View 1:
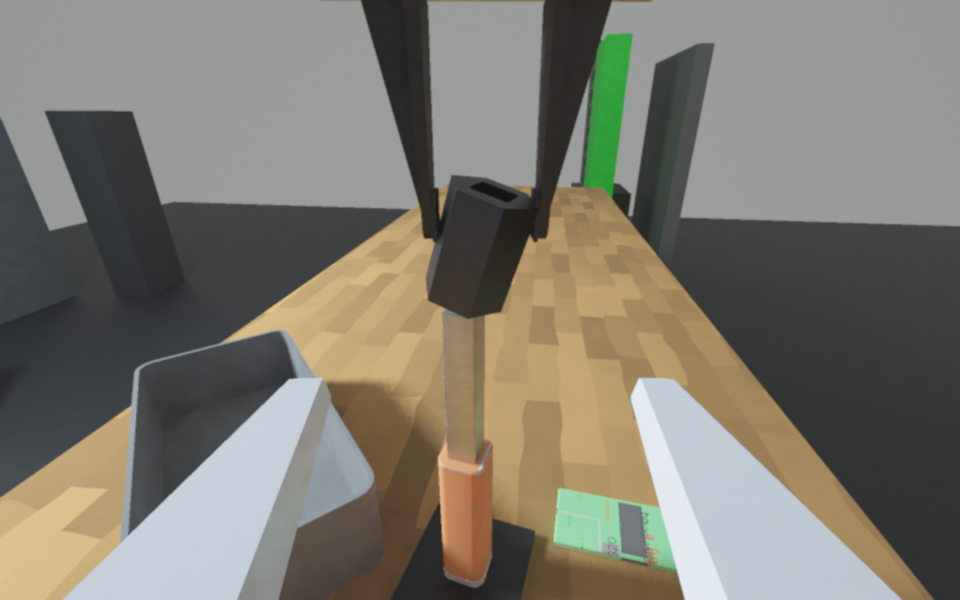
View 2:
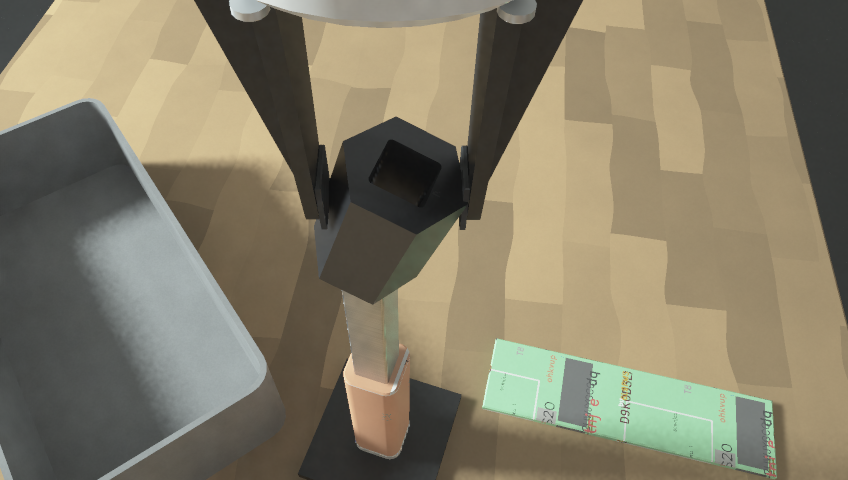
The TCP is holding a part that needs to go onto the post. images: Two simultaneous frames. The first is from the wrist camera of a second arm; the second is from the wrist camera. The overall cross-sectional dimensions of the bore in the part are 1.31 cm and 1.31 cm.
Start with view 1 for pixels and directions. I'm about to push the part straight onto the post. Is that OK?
Not yet. Tilt the part's upper end 16 deg to the left and 7 deg further from the camera, pivoting on its leading end. Shift the part 1.8 mm further from the camera. Then guide it straight on.
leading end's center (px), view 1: (462, 295)
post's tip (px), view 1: (463, 309)
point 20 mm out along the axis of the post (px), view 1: (463, 256)
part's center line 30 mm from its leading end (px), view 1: (486, 216)
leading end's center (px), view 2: (365, 252)
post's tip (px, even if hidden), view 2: (368, 259)
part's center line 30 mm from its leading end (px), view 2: (395, 192)
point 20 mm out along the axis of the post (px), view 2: (364, 214)
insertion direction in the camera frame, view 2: [-0.01, 0.57, 0.82]
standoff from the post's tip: 6.2 mm
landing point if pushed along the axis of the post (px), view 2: (366, 264)
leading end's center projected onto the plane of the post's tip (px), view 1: (462, 311)
